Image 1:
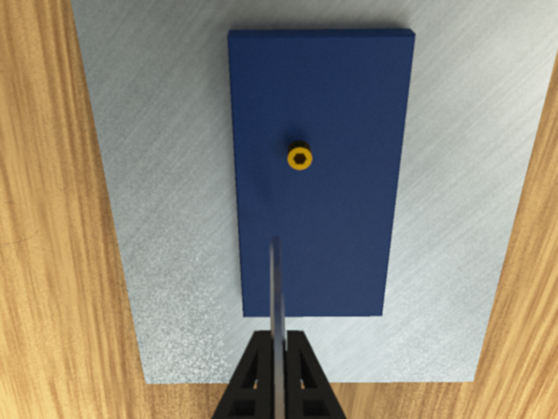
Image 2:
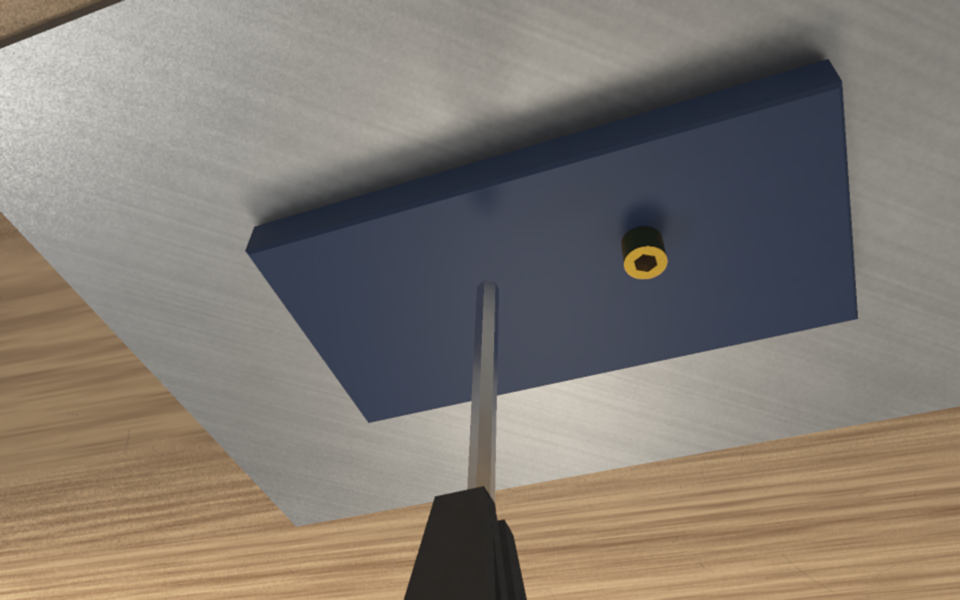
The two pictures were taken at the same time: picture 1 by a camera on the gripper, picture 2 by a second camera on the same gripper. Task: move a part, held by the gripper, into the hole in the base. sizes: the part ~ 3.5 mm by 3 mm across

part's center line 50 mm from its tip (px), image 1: [278, 375]
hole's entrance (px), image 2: [645, 263]
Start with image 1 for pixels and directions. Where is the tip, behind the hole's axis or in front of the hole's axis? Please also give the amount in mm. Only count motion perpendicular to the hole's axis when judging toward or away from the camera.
behind, 23.3 mm
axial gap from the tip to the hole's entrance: 4.4 mm
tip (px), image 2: [488, 287]
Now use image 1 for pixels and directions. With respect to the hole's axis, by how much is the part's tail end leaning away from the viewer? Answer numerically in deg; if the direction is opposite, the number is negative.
+0.4
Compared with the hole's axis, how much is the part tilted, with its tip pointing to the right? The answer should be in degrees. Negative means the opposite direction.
-0.9
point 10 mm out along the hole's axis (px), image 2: [653, 307]
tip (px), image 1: [275, 239]
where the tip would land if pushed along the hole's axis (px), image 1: [276, 231]
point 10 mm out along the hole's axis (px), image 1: [301, 175]
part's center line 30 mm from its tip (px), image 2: [482, 448]
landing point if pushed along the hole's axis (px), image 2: [488, 268]
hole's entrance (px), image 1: [299, 158]
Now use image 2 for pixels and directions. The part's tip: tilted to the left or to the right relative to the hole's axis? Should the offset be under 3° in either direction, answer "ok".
ok
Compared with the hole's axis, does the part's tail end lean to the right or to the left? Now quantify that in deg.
left, 0.2°
